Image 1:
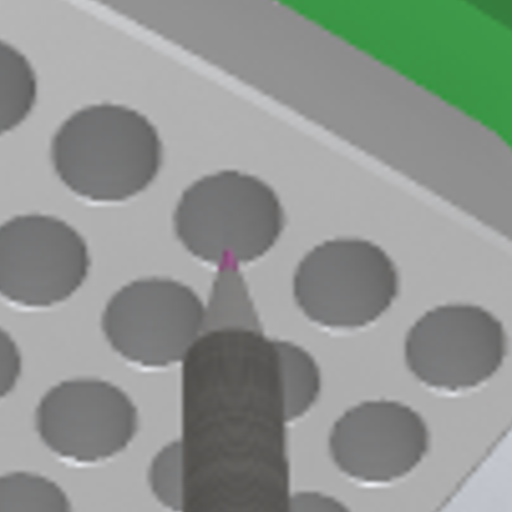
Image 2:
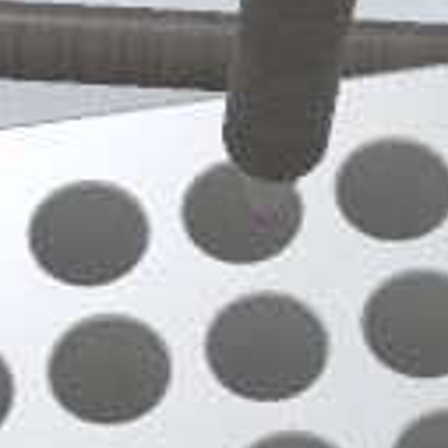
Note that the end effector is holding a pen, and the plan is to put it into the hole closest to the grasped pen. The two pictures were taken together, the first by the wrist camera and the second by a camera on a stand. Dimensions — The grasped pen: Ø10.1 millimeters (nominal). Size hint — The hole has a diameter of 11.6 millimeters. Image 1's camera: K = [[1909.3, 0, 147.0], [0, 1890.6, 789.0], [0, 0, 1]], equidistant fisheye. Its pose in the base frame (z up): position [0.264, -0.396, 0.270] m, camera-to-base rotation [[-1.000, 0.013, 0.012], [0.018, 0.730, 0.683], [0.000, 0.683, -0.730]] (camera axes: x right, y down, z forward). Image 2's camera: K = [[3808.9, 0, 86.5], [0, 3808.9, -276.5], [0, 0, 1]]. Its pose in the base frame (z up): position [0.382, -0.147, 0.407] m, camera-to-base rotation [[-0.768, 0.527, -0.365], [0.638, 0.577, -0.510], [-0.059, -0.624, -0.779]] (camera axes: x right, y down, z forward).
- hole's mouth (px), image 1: [228, 221]
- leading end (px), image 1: [228, 252]
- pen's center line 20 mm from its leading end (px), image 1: [232, 365]
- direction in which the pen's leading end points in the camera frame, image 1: [0.01, -0.79, 0.62]
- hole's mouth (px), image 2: [242, 210]
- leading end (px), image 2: [260, 221]
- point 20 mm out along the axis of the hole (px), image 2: [236, 101]
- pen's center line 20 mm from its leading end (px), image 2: [275, 135]
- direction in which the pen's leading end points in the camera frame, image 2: [-0.03, 0.52, 0.85]
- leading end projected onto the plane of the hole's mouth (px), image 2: [261, 230]
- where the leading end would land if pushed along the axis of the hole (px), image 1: [227, 245]

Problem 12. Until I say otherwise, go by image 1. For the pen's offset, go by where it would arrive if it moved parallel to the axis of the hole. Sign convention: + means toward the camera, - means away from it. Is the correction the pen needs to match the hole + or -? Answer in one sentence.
The correction is +.

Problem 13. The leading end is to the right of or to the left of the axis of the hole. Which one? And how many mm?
0 mm

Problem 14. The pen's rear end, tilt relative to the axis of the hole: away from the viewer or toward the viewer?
away

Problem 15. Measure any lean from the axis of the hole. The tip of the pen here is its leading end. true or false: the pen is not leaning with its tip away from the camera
true

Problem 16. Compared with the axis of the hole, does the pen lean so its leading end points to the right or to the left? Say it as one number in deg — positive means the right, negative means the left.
1

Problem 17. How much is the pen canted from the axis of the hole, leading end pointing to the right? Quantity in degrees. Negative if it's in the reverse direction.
1
